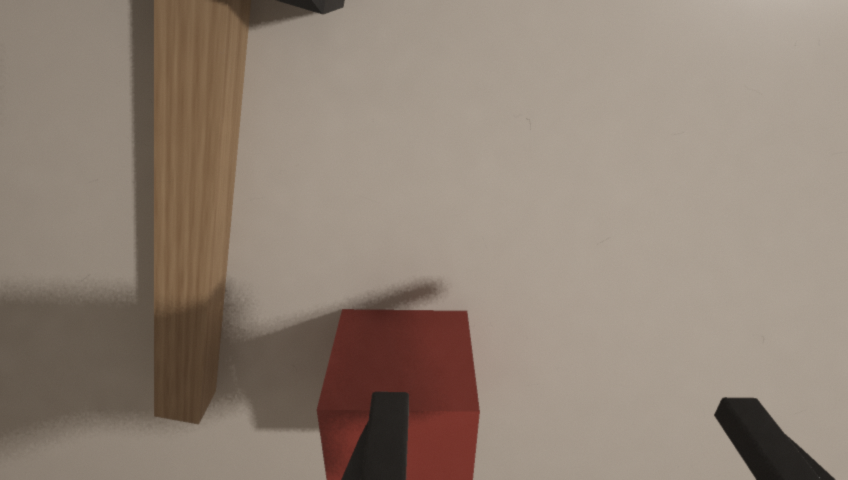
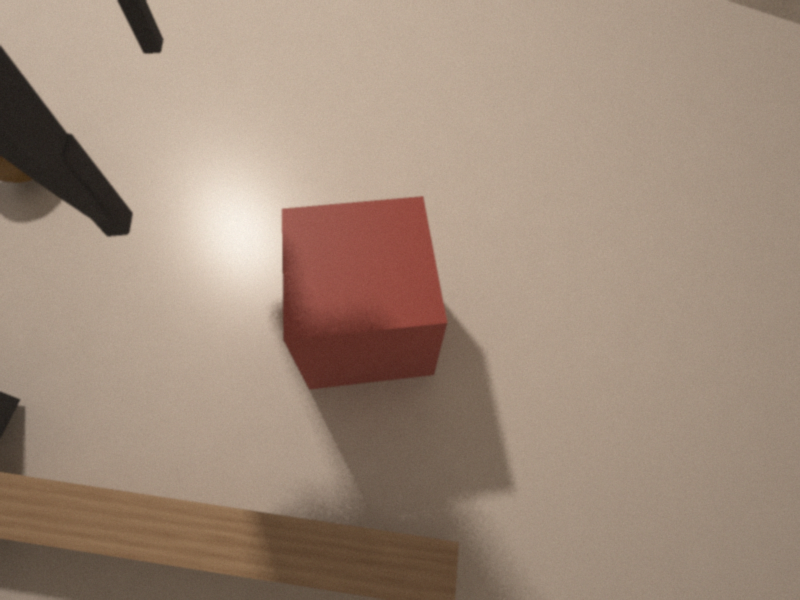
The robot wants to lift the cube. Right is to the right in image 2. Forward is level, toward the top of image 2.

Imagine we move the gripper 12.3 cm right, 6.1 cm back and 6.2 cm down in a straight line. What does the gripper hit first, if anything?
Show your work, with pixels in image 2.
Path of the gripper's tip: [139, 125] to [461, 346]
Height above the table: 9.7 cm to 3.4 cm
After 11.1 cm, a finger hits the cube at [380, 199].
Answer: The cube
